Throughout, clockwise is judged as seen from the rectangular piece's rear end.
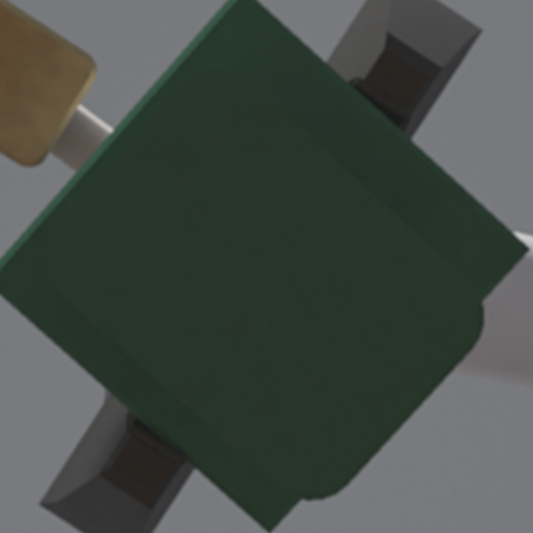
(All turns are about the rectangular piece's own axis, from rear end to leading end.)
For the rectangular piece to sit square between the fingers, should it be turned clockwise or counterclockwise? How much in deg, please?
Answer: Clockwise, 9 degrees
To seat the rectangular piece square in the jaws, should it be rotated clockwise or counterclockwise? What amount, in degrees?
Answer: Clockwise, 9 degrees
